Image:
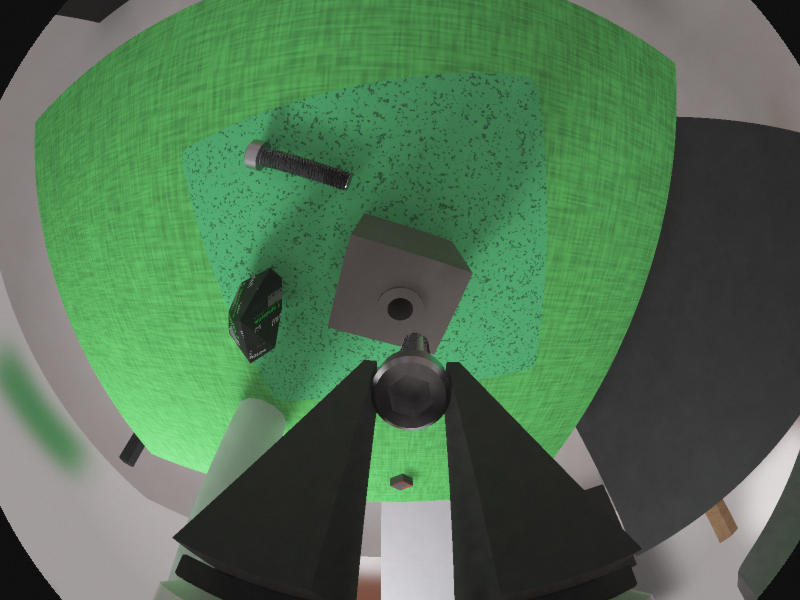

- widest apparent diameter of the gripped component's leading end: 24 px
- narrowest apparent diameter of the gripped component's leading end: 23 px
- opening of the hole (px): (400, 309)
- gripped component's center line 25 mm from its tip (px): (414, 353)
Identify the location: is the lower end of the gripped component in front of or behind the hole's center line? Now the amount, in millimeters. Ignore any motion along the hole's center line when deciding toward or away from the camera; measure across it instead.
13.9 mm behind
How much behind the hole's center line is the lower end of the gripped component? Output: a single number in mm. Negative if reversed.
13.9
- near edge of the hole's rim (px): (399, 298)
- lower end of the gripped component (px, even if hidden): (415, 345)
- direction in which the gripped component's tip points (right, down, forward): [0.04, -0.03, 1.00]
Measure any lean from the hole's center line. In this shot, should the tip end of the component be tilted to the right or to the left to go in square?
It should be tilted to the left.
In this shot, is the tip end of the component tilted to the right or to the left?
It's tilted to the right.
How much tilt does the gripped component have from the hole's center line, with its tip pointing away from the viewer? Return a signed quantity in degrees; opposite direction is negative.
26
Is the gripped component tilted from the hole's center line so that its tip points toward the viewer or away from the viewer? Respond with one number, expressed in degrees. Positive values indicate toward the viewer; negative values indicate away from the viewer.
-26
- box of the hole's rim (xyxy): [387, 298, 413, 320]
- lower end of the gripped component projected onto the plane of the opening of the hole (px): (413, 327)
